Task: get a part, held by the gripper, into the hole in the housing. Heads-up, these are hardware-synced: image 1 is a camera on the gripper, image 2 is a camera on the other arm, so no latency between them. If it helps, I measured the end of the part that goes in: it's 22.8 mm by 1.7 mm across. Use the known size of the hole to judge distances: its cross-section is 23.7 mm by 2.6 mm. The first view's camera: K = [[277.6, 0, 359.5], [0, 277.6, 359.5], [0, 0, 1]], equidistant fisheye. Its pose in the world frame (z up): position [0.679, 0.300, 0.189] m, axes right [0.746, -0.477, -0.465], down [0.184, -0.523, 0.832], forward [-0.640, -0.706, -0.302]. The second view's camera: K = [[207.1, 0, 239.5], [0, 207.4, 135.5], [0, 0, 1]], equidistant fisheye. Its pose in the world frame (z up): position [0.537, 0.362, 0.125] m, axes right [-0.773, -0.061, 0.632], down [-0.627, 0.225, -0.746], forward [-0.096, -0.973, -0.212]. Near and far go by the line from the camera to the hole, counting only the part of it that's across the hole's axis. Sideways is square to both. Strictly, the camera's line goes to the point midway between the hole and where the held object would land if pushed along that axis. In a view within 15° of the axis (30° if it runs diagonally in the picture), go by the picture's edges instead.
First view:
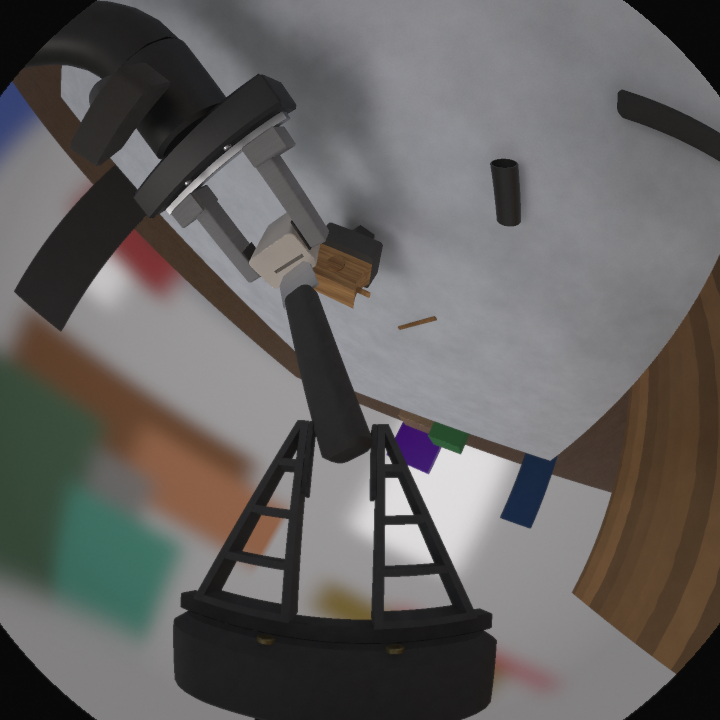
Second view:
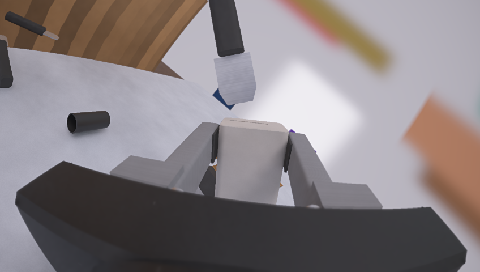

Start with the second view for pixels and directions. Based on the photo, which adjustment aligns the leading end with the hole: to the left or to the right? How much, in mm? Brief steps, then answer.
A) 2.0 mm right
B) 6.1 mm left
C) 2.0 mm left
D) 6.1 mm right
Leading end at (240, 103), hole at (248, 122)
Gap along the axis ≈ 11.2 mm
Pushed straight in, it lands at (238, 121)
Its miss has a component of 9.9 px to the left
Scale that way ≈ 1.62 px/mm
Offset = 9.9 / 1.62 = 6.1 mm
=> D
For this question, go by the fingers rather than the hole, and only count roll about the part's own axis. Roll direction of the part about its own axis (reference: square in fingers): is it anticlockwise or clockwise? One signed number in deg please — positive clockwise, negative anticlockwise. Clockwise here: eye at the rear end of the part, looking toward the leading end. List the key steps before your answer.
Across its leading end, its midline runs from (227, 105) to (252, 100)
Square in the fingers, that would run from (230, 105) to (251, 100)
So it's rolled about 32° anticlockwise
=> -32
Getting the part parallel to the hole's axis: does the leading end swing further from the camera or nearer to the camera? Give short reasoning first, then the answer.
If it were straight, the part would be seen about 86° from end-on
It's seen about 92° from end-on
Its rear end leans 92 - 86 = 6° further from the camera, so its leading end points nearer to the camera
=> further
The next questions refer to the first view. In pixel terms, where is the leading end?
(293, 269)
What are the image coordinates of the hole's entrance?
(288, 263)
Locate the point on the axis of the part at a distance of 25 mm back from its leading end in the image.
(299, 291)
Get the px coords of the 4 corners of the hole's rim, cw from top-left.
(274, 271), (301, 253), (304, 256), (276, 273)
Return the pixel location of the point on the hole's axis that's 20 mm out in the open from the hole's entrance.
(283, 282)
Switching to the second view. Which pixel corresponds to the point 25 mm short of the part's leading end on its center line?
(233, 63)
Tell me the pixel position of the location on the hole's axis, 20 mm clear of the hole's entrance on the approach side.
(251, 89)
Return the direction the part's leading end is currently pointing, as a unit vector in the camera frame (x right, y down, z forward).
[0.17, 0.98, 0.12]
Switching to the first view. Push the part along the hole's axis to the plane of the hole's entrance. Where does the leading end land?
(296, 259)
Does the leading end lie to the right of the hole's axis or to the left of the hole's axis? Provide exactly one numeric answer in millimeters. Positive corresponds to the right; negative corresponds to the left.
3.8
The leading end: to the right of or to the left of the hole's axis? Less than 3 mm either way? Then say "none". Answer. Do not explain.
right
